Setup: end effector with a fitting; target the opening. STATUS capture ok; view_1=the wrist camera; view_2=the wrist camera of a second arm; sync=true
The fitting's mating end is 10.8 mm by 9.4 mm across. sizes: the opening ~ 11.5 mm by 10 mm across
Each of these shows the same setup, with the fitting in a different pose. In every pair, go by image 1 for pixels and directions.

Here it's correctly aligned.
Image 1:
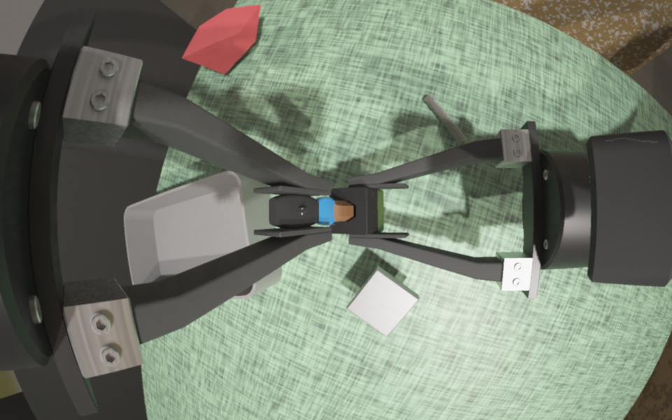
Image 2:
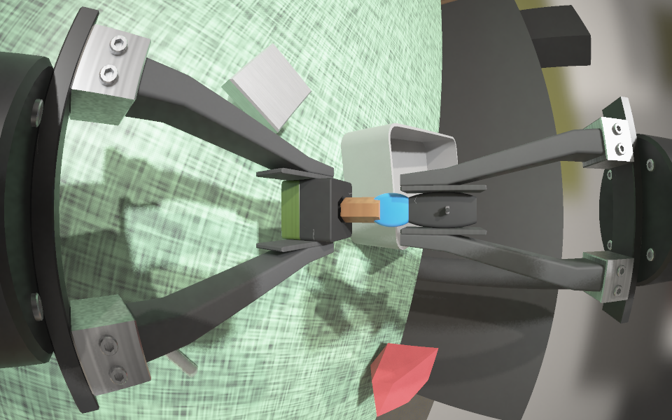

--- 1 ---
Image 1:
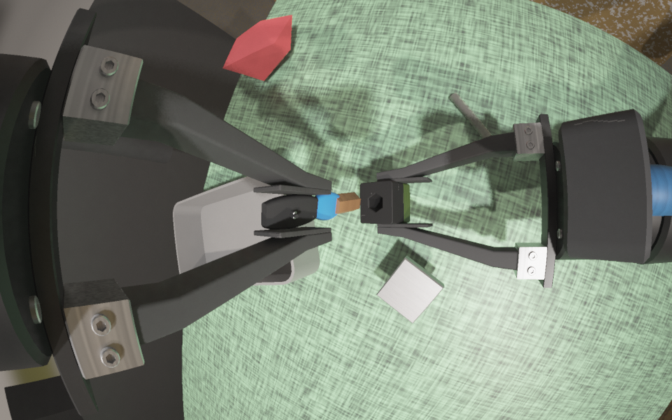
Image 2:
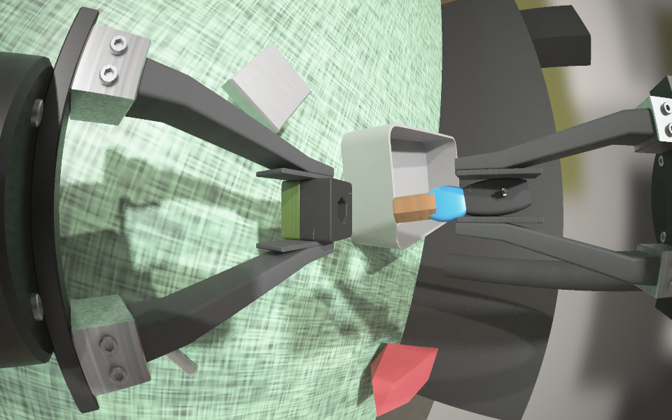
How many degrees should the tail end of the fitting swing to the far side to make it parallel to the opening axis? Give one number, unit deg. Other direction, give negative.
-1

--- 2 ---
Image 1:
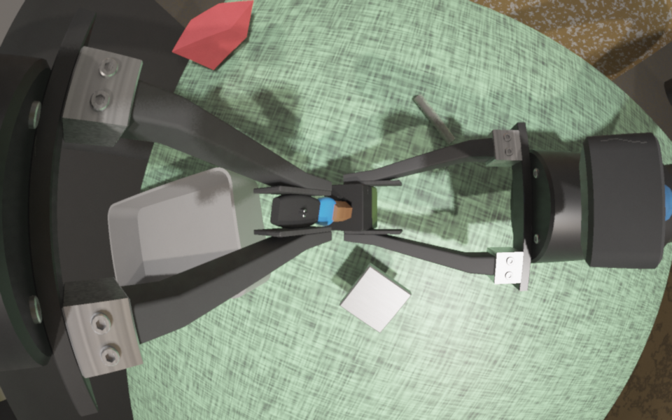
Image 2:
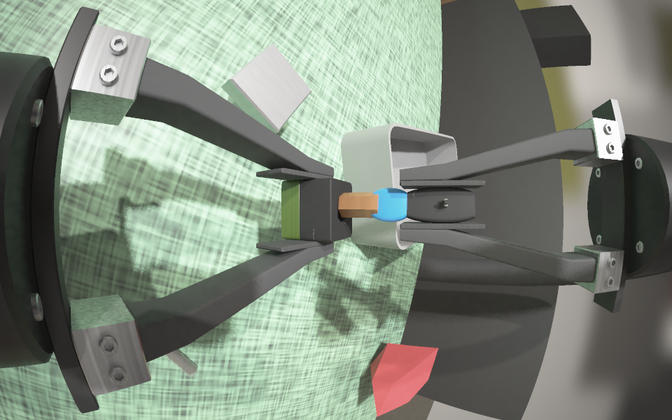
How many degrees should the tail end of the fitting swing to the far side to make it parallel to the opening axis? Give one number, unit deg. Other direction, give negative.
-2

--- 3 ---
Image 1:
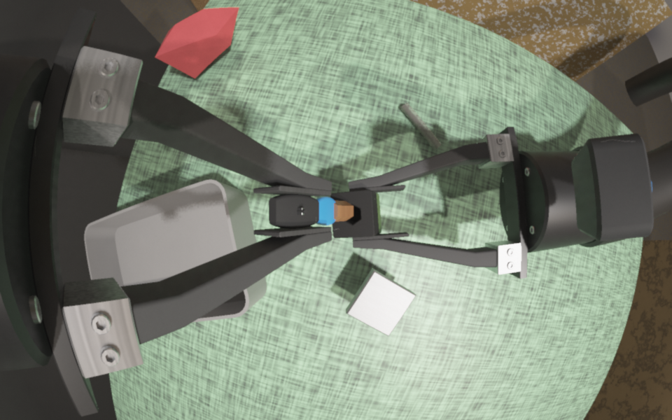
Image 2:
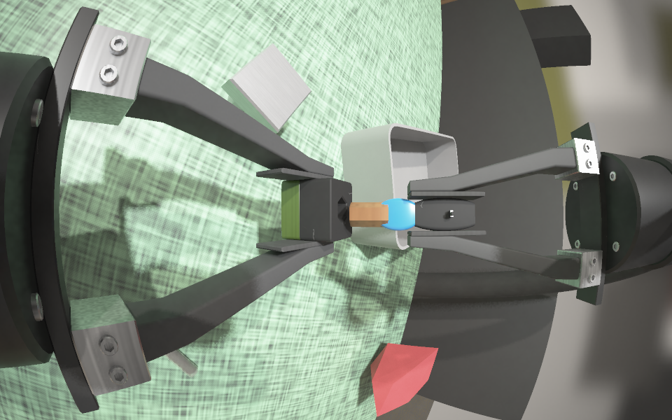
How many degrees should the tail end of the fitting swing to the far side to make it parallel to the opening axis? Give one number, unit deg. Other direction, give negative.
-13
